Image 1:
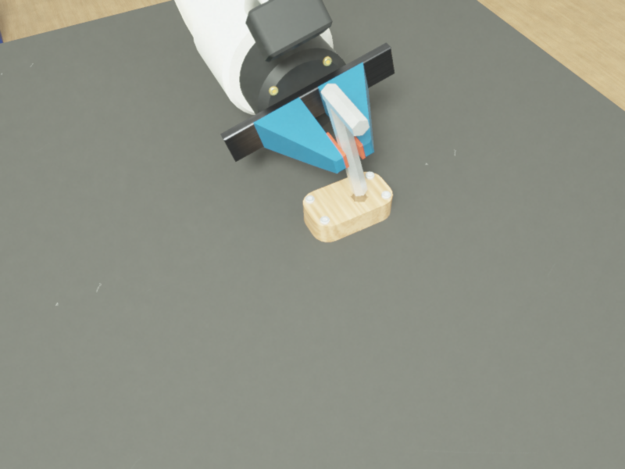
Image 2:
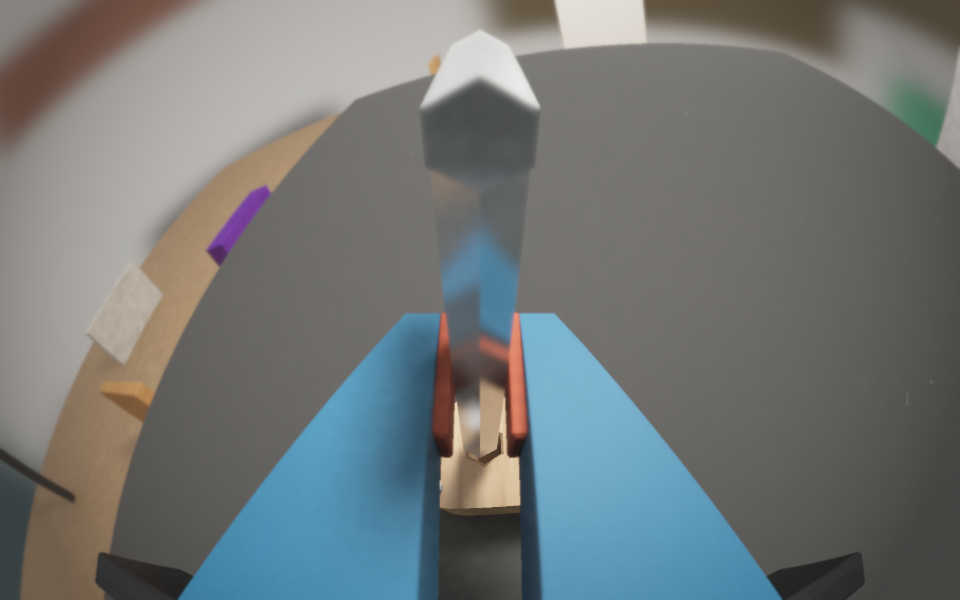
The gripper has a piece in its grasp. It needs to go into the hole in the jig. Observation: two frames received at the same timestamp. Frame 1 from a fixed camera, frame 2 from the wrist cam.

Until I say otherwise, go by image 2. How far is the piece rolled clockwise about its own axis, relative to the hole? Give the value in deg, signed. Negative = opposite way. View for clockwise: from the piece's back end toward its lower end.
1

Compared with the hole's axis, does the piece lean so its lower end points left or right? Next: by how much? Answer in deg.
13 deg left

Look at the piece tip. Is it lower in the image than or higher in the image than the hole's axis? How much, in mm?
0 mm
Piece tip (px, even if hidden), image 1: (359, 190)
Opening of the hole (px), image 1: (359, 195)
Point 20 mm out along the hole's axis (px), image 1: (360, 171)
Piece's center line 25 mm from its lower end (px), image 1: (352, 163)
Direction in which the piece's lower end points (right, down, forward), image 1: [0.23, 0.54, 0.81]
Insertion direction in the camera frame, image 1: [0.02, 0.63, 0.77]
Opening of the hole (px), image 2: (484, 445)
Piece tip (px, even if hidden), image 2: (479, 440)
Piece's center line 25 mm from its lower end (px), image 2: (479, 397)
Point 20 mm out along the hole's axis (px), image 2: (462, 416)
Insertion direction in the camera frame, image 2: [0.23, 0.64, 0.73]
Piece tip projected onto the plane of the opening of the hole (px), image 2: (483, 445)
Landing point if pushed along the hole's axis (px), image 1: (359, 195)
